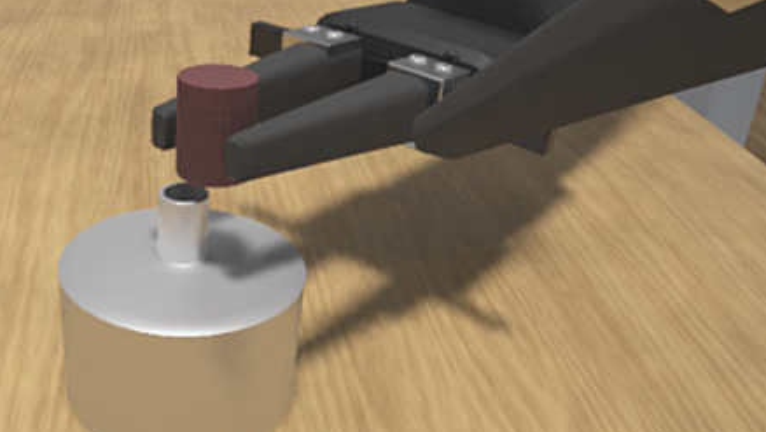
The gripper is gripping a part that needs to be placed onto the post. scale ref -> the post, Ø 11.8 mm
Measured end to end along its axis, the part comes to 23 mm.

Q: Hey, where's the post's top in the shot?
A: [184, 192]
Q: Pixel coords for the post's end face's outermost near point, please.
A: [183, 203]
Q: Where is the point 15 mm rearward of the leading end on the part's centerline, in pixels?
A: [216, 110]
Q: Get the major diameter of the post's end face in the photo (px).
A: 51 px
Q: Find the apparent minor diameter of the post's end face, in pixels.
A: 22 px
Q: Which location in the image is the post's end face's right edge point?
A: [209, 193]
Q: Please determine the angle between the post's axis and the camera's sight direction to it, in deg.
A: 64°
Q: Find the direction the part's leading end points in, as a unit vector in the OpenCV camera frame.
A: [-0.03, 0.80, 0.60]
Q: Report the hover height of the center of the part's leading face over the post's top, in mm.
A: 4.7 mm
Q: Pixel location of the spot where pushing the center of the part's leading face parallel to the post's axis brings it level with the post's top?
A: [213, 189]
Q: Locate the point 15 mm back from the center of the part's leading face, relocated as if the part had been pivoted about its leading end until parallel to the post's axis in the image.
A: [217, 110]
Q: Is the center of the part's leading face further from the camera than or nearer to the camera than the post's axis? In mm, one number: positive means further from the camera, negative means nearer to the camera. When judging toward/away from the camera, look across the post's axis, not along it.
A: 2.3
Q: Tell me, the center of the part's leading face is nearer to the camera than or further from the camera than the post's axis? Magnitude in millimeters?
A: Further, 2.3 mm
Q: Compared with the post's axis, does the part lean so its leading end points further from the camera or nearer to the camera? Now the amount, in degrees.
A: Further, 1°
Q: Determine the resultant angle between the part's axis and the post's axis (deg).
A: 1°
